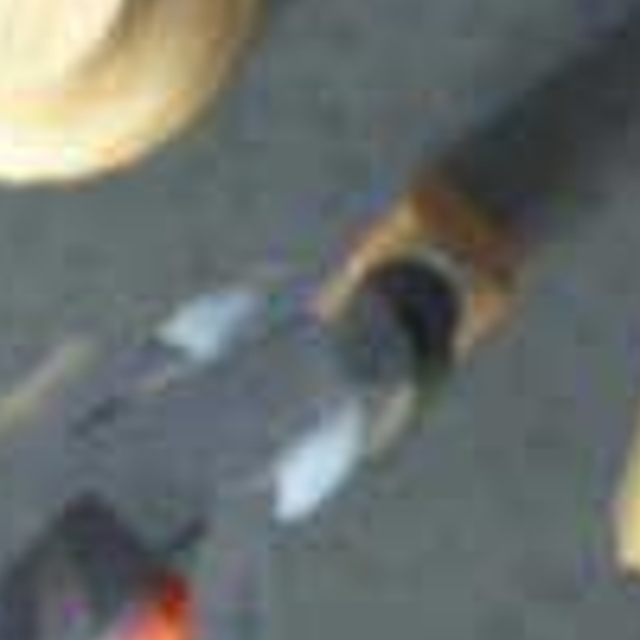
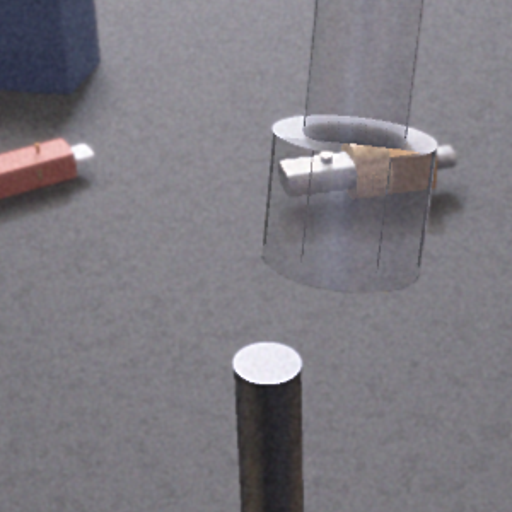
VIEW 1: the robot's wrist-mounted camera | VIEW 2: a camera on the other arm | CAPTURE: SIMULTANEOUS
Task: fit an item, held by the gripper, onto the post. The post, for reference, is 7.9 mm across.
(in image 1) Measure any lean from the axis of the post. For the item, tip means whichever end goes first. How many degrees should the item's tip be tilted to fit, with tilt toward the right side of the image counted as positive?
-13°
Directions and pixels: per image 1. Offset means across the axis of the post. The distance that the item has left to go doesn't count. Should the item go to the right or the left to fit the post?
It should go to the right.
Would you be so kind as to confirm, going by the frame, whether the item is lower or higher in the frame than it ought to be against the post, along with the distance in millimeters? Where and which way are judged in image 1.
Higher, 8.5 mm
